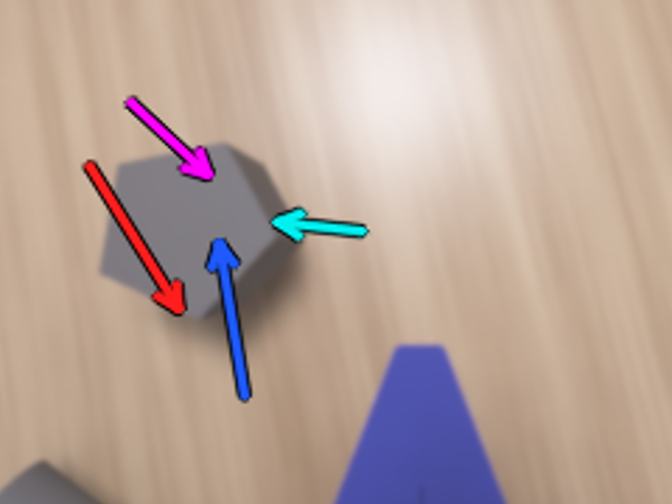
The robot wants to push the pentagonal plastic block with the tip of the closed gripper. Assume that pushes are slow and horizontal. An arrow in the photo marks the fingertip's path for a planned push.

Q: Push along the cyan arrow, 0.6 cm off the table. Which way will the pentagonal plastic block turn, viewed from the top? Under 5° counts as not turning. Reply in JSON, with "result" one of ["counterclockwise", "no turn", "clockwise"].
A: {"result": "no turn"}
